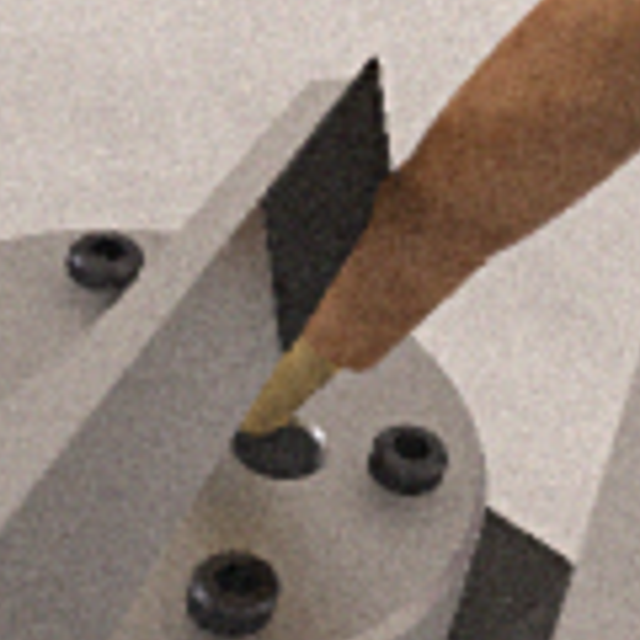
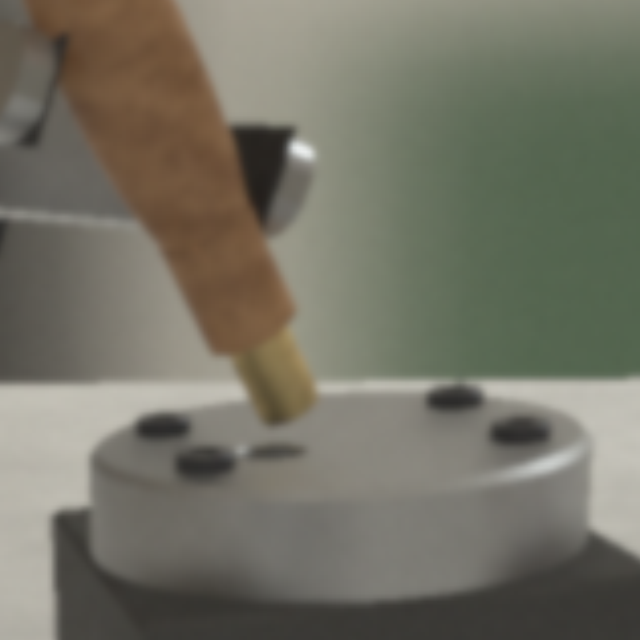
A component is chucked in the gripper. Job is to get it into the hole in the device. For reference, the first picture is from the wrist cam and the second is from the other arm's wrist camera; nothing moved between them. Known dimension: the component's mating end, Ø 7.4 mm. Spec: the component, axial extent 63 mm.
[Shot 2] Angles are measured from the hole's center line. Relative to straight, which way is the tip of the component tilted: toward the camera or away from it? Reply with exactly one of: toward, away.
away
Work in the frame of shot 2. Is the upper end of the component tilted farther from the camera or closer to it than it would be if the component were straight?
closer
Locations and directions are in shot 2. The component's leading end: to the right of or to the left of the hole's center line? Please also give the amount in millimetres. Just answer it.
Right, 2 mm
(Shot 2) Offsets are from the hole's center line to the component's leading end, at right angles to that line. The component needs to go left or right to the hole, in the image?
Left
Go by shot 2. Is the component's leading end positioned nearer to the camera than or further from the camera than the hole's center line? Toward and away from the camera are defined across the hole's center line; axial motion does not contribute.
Further
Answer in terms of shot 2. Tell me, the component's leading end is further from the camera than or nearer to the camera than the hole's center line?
Further
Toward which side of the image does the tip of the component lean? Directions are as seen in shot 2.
Right
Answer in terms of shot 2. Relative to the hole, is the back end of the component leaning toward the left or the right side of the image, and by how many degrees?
Toward the left side, 23 degrees
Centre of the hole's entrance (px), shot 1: (279, 445)
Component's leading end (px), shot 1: (246, 397)
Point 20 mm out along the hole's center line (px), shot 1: (342, 235)
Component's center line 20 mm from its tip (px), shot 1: (408, 246)
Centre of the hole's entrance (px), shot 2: (271, 451)
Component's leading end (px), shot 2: (290, 408)
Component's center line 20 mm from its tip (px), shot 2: (220, 260)
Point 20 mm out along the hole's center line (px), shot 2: (271, 273)
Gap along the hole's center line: 4 mm
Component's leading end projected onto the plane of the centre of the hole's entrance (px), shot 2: (290, 445)
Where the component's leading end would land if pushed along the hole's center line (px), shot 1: (233, 442)
